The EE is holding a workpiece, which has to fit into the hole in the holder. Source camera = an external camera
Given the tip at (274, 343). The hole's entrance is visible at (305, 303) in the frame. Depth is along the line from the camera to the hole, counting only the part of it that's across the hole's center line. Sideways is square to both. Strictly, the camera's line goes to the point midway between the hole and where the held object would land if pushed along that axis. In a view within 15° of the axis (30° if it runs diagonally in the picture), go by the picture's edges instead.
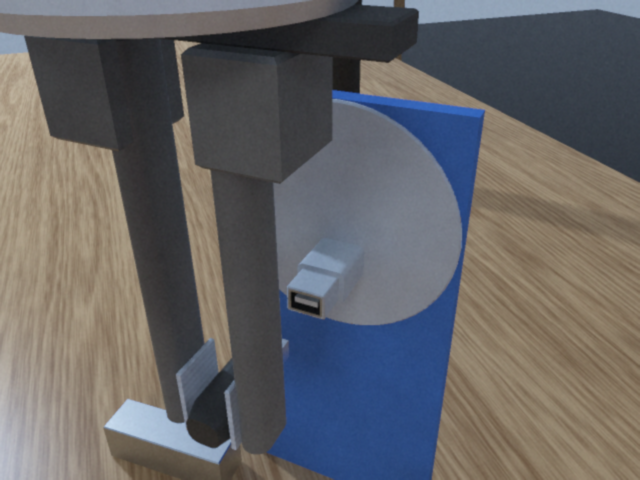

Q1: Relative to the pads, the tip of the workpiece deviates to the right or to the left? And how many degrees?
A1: 0 degrees

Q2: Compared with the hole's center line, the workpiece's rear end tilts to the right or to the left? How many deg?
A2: 0 degrees

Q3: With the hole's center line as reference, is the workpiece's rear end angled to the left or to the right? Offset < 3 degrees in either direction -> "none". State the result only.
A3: none

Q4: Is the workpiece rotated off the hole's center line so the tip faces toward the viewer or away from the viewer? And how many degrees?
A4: 0 degrees
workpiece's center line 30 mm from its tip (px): (221, 409)
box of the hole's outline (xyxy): [290, 290, 320, 315]
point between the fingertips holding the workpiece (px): (226, 420)
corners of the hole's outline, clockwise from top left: (290, 290), (320, 299), (320, 315), (291, 307)
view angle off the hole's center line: 45 degrees
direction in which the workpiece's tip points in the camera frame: [0.42, -0.47, 0.77]
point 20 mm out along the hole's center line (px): (277, 337)
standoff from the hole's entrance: 23 mm
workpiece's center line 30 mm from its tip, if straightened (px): (222, 408)
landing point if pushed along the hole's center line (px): (305, 303)
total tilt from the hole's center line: 0 degrees
